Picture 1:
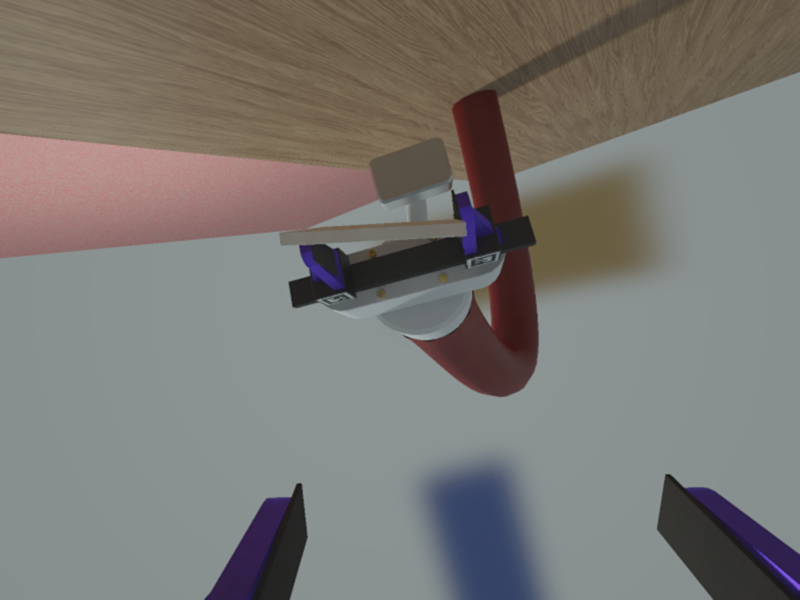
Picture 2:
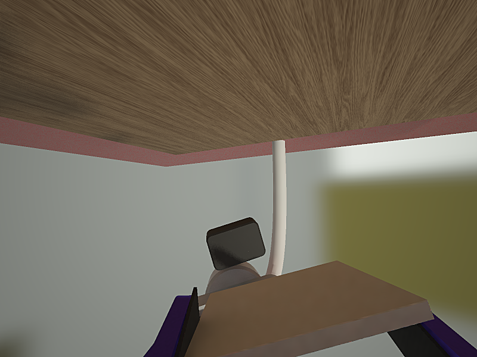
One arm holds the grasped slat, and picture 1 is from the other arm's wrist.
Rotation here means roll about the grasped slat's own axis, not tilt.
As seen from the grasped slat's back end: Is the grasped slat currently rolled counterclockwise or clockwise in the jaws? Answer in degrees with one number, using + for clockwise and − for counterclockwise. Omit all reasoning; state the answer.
-12.4
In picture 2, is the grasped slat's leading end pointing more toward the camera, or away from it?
Away
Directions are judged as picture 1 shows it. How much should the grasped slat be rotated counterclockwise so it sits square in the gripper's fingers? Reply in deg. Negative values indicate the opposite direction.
12.4
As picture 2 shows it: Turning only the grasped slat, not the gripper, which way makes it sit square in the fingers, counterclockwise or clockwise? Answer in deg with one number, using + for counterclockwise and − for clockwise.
-12.4
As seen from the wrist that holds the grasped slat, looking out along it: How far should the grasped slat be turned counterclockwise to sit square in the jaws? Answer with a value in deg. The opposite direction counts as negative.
-12.4
